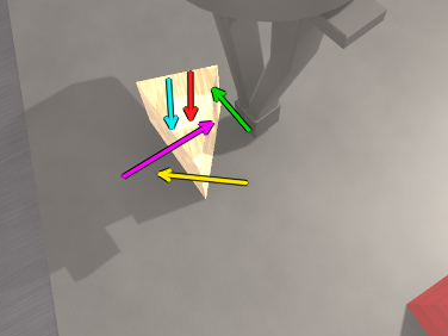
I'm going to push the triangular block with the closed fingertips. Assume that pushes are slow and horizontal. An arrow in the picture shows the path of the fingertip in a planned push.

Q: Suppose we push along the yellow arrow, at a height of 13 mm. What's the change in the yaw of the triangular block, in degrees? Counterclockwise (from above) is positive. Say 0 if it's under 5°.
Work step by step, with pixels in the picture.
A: The push goes from (246, 182) to (160, 174).
In the picture, it goes mostly left.
The center of mass is at (188, 122). Projected to the push's height, it's at (189, 129).
The push's line passes below the center of mass.
Pushing left, below the center of mass, turns it clockwise.
Answer: -52
